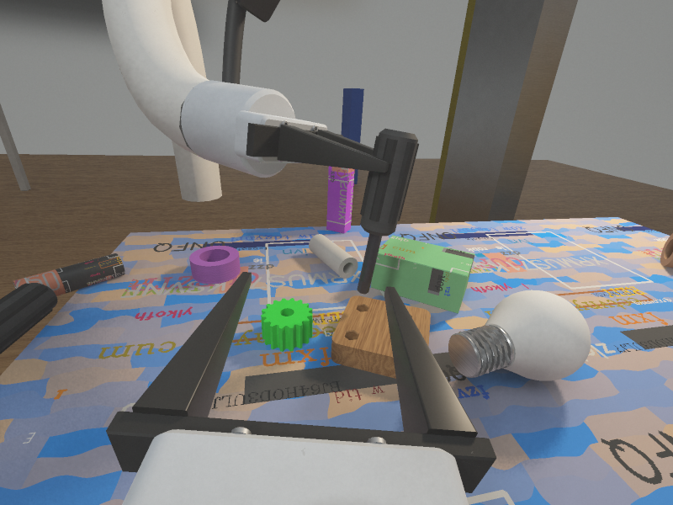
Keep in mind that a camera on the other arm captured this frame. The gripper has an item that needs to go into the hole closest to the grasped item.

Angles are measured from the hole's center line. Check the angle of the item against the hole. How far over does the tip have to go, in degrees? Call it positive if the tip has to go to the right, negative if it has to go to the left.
+7°
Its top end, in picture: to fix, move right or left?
left
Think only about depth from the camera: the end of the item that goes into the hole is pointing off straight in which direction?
Toward the camera
